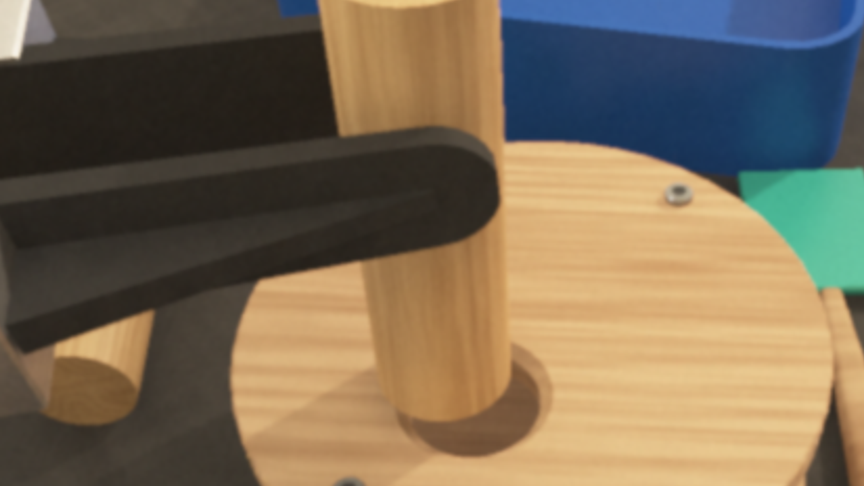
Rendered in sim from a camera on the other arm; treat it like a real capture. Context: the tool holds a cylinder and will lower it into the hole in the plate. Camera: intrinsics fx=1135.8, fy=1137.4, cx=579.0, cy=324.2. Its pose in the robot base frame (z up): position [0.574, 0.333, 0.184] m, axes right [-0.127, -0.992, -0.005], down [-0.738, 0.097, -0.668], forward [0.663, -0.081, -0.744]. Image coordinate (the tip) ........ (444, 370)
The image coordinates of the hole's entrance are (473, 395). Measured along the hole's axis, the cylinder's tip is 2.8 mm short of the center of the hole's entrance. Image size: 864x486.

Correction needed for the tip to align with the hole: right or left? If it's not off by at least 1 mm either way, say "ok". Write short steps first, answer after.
Tip at (444, 370), hole at (473, 395)
Gap along the axis ≈ 2.8 mm
Pushed straight in, it lands at (446, 381)
Its miss has a component of 25.4 px left
Scale that way ≈ 6.22 px/mm
Offset = 25.4 / 6.22 = 4.1 mm
Final answer: right
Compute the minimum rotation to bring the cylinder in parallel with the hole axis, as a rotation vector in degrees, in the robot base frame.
[-2, -2, 0]
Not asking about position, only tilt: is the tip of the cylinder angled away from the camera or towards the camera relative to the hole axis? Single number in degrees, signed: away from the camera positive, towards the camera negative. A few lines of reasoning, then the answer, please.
Tip at (444, 370)
50 mm back along its center line: (420, 110)
If it were straight, that would be at (408, 121)
The difference has a component of 9.9 px away from the camera
At about 4.79 px/mm, that's 9.9 / 4.79 = 2.1 mm
Its tail end leans asin(2.1 / 50) = 2° that way, so its tip points towards the camera
Final answer: -2
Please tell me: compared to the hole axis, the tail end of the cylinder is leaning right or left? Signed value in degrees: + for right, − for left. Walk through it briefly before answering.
Tip at (444, 370)
50 mm back along its center line: (420, 110)
If it were straight, that would be at (408, 121)
The difference has a component of 13.2 px right
At about 7.82 px/mm, that's 13.2 / 7.82 = 1.7 mm
Its tail end leans asin(1.7 / 50) = 2° that way, so its tip points left
Final answer: 2
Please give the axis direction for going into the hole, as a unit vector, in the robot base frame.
[0.00, 0.00, -1.00]
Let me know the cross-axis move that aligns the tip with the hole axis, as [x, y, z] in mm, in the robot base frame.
[-3.6, -4.2, 0.0]
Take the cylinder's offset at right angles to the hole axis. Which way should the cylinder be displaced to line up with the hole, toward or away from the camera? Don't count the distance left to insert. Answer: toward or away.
toward
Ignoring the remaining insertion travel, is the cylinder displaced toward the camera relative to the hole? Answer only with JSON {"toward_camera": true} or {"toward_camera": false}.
{"toward_camera": false}
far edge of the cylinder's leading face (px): (439, 323)
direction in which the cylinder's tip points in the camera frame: [-0.02, 0.70, 0.71]
